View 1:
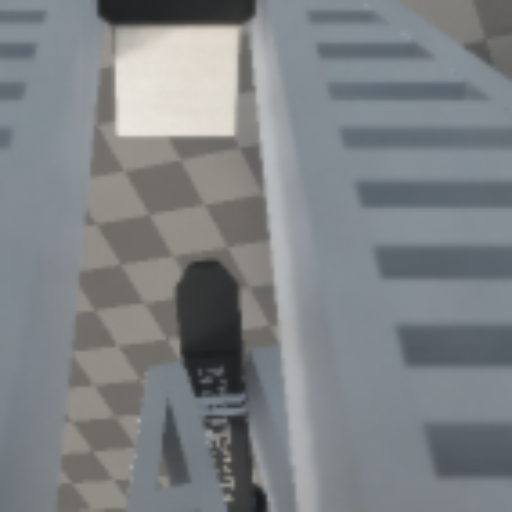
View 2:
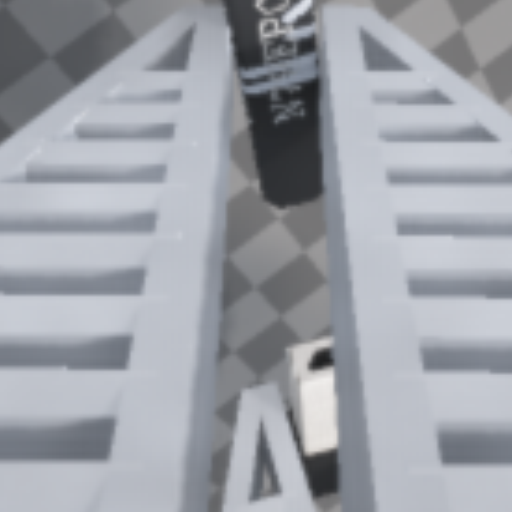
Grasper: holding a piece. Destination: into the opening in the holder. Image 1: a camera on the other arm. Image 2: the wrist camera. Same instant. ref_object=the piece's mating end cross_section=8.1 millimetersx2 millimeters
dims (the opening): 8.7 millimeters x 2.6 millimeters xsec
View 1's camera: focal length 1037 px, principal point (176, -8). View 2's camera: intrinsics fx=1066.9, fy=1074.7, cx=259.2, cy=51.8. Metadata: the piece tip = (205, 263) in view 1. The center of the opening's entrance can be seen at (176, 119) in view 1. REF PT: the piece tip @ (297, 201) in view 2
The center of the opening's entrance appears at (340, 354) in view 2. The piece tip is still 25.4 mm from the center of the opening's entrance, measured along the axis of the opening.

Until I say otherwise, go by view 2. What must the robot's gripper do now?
Swing the piece's rear end 3 degrees right and 7 degrees farther from the camera, pivoting on its leading end. Shift the piece 4.1 mm right and 2.0 mm closer to the camera. Then slide it straight in.
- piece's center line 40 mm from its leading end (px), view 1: (222, 482)
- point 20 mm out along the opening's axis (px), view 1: (176, 249)
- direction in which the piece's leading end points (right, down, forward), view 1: [-0.07, -0.89, -0.44]
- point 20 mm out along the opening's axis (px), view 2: (335, 245)
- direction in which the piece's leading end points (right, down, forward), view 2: [0.12, 0.72, 0.69]
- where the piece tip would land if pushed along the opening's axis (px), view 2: (307, 342)
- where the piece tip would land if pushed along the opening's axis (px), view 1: (208, 102)
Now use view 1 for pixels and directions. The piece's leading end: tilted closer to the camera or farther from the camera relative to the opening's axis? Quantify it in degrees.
farther, 6 degrees
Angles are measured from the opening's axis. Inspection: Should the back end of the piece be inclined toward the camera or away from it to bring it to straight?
The back end should be inclined 6° away from the camera.
